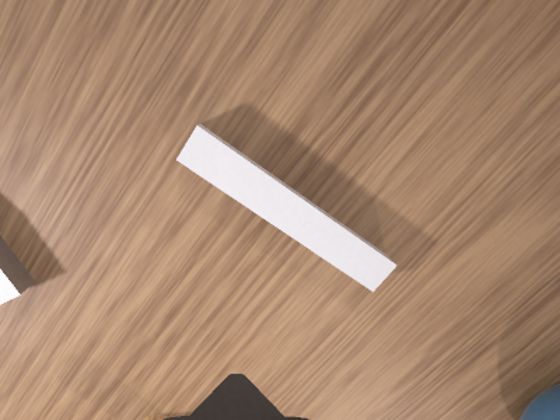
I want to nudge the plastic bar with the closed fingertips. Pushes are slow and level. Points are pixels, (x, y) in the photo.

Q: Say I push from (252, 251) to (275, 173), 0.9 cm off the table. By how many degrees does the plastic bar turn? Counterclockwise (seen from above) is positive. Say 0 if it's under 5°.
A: -21
